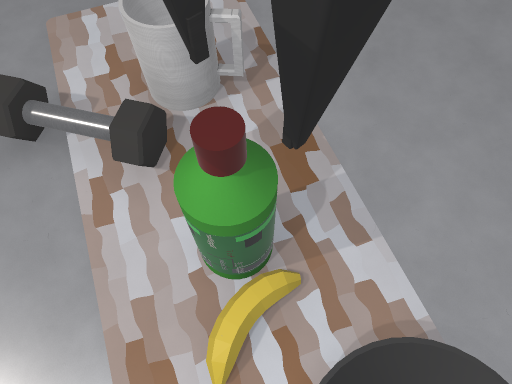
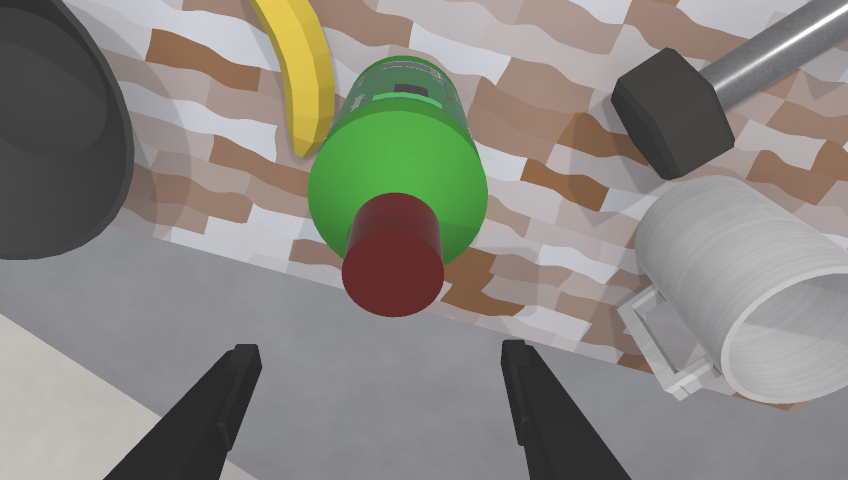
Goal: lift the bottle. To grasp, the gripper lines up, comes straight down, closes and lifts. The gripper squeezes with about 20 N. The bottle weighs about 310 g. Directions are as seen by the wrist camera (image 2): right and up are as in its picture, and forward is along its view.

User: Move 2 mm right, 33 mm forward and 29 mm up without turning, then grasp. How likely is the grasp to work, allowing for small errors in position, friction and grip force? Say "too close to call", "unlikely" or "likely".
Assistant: likely

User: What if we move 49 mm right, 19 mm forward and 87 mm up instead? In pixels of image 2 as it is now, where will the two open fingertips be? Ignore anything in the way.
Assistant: (445, 51) and (654, 49)

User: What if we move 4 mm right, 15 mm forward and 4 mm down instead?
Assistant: (290, 356) and (506, 353)

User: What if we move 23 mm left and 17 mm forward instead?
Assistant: (202, 342) and (416, 339)

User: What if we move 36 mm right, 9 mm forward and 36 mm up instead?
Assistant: (399, 219) and (623, 216)

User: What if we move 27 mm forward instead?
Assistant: (288, 335) and (488, 332)

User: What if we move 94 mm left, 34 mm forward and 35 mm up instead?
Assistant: (7, 226) and (200, 224)

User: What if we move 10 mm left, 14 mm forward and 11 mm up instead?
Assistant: (243, 304) and (460, 301)

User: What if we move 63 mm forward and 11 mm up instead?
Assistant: (313, 289) and (476, 287)
